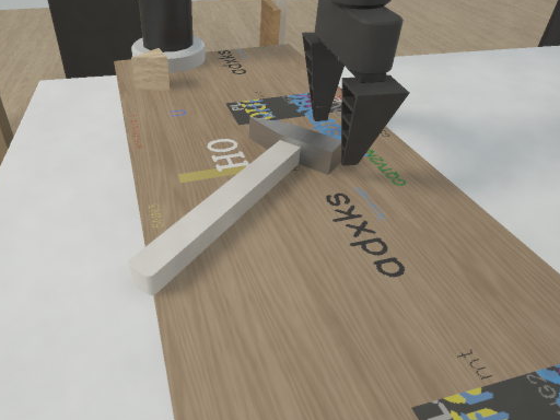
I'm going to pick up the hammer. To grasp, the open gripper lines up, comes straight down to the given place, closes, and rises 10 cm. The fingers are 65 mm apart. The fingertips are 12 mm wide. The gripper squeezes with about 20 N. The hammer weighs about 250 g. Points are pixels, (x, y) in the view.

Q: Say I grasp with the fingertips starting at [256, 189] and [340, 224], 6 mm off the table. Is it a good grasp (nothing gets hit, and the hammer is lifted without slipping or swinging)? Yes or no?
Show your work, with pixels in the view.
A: Way in: a finger hits the hammer at [260, 175].
Answer: No
